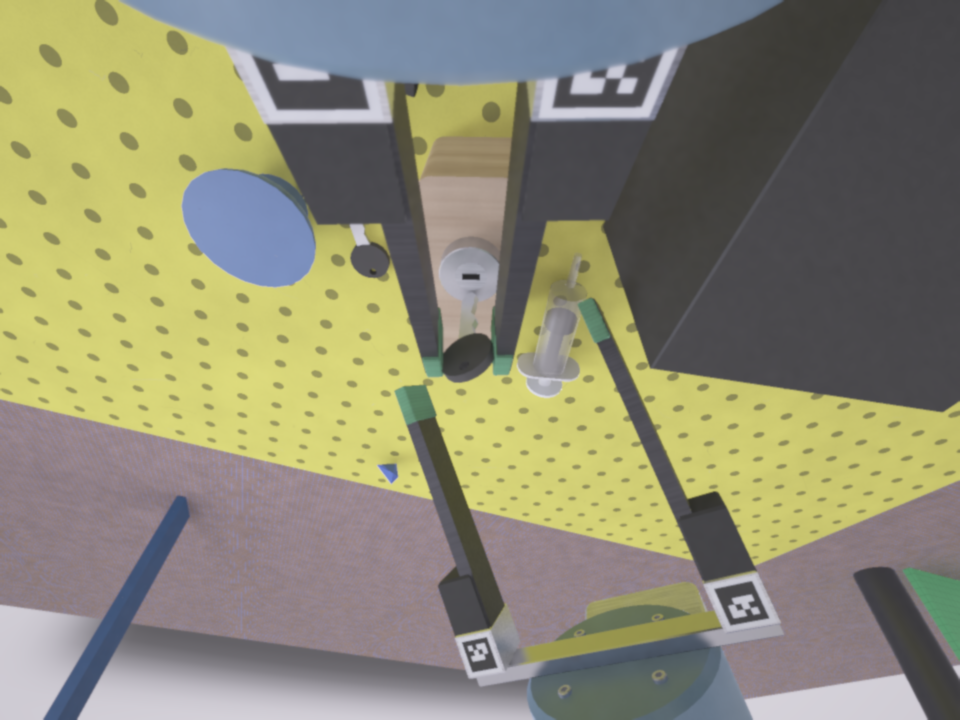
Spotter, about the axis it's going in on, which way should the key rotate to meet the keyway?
Clockwise

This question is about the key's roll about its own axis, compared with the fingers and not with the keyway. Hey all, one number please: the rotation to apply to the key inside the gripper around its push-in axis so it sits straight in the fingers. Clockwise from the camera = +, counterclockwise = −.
27°

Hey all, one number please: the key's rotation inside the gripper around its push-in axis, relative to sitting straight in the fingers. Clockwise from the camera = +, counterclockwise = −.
-27°

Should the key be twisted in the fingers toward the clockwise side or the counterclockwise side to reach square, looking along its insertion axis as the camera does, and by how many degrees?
the clockwise side, 27 degrees

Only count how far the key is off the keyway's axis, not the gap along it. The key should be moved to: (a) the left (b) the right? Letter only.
a

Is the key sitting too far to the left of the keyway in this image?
No

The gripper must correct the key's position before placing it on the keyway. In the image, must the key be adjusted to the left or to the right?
To the left

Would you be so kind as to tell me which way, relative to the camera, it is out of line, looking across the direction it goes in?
Away from the camera

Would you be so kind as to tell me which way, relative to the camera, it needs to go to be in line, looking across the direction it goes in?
Toward the camera

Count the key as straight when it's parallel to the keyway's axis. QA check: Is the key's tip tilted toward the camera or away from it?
The tip is tilted 2° away from the camera.

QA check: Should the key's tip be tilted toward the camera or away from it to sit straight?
The tip should be tilted 2° toward the camera.
